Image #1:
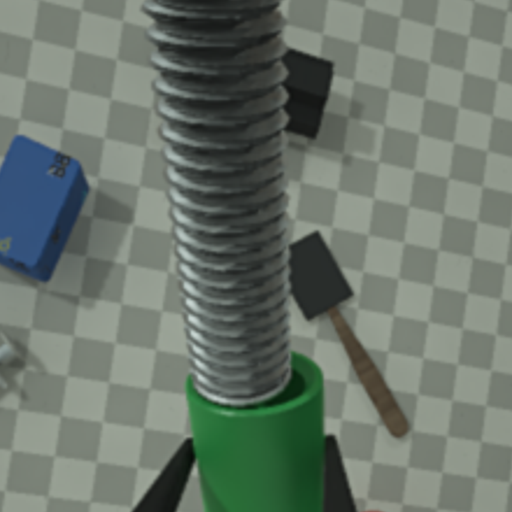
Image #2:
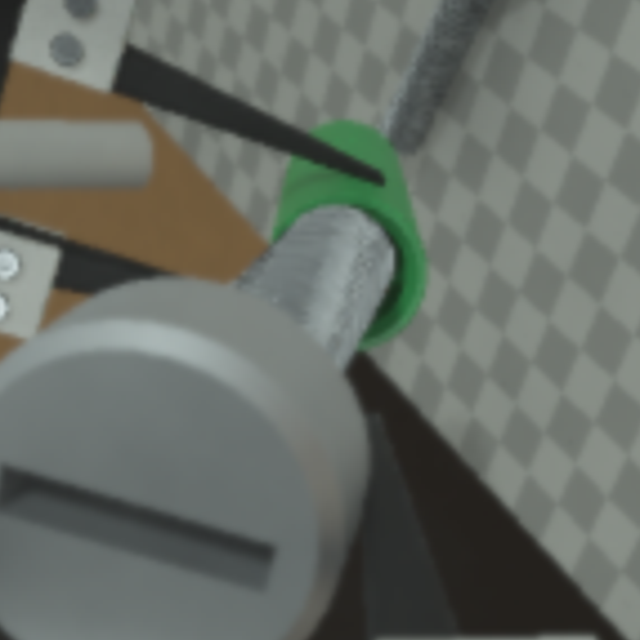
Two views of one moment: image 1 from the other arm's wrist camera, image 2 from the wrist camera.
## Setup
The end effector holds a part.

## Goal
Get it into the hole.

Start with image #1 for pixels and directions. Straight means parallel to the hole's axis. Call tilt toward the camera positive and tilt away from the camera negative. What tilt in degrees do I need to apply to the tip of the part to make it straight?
+9°

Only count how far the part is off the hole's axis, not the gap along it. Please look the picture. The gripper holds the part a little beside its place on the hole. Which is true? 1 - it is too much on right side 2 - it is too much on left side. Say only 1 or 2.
2

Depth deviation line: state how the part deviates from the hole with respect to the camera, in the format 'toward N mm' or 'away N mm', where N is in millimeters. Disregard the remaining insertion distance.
toward 2 mm
